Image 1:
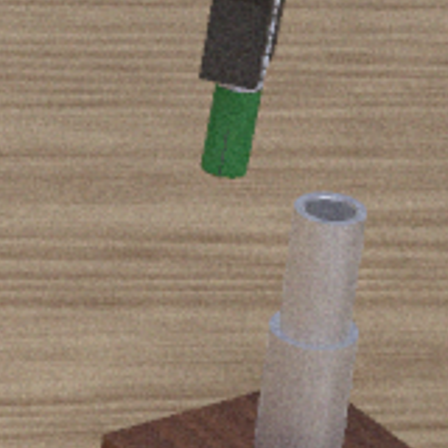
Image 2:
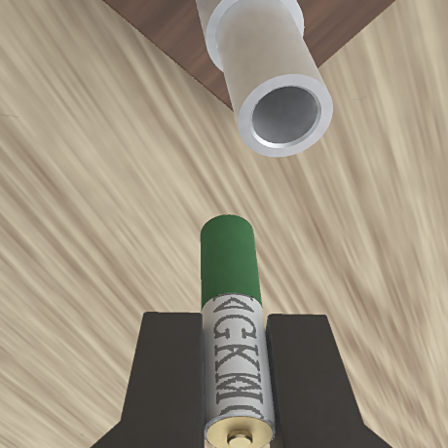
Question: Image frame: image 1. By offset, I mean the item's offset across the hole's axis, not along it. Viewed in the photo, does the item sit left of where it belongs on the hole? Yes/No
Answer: Yes
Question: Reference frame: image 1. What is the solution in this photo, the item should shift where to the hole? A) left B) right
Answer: B
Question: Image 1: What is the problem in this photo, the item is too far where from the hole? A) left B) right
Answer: A
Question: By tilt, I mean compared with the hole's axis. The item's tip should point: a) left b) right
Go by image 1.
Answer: b
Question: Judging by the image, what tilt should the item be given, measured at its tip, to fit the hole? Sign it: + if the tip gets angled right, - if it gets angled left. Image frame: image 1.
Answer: 3.4°
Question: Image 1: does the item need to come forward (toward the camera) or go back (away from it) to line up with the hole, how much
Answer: forward, 11.0 mm
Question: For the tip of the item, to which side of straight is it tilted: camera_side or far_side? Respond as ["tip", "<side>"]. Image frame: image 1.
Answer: ["tip", "camera_side"]
